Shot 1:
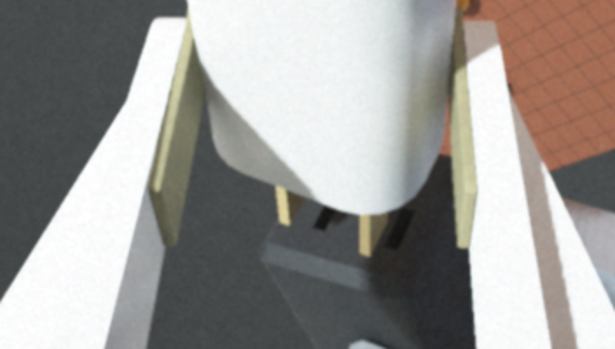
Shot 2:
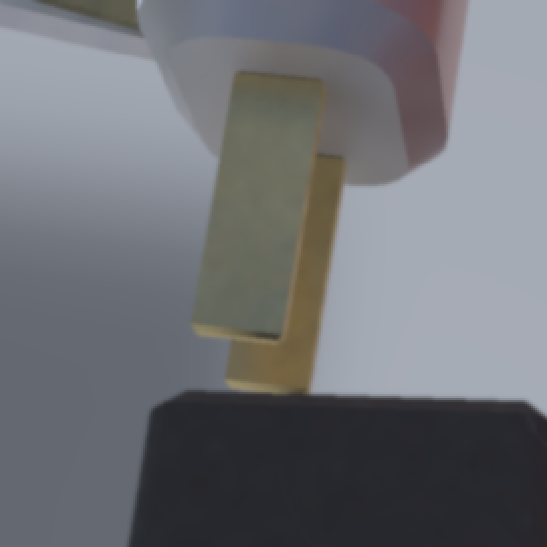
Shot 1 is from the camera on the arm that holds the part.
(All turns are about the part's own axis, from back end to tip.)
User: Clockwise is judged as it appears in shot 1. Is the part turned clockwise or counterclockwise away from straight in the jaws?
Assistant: Clockwise
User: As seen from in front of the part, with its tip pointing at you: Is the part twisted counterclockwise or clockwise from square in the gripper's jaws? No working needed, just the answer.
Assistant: Counterclockwise
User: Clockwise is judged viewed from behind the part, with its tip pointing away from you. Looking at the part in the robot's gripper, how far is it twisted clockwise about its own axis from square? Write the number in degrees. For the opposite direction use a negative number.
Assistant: 23
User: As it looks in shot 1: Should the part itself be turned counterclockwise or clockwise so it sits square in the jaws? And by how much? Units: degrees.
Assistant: 23° counterclockwise
